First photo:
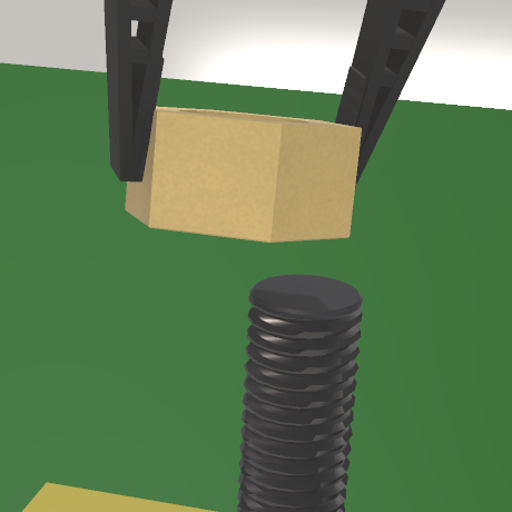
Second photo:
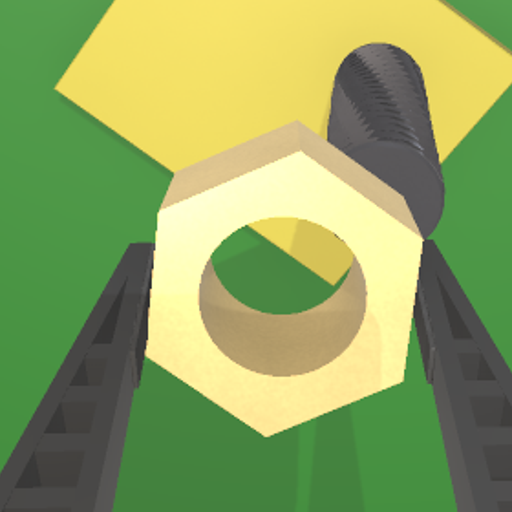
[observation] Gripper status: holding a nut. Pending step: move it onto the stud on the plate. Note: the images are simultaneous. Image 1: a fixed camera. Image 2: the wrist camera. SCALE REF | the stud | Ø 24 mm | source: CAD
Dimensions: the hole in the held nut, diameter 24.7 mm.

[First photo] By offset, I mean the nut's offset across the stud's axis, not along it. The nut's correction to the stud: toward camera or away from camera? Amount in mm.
Away from camera, 8.5 mm.

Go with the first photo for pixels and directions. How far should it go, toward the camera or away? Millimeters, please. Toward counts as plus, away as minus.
-8.5 mm

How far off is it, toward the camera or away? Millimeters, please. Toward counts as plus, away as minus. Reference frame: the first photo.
+8.5 mm

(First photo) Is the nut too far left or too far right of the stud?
left

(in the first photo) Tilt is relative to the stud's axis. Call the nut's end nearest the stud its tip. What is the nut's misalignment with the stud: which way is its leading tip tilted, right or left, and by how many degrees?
Left, 2 degrees

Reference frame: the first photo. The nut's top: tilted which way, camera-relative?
Away from the camera.

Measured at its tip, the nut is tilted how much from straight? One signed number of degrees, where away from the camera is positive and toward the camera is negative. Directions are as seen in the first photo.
-9°

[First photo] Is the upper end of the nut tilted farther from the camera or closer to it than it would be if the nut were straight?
farther
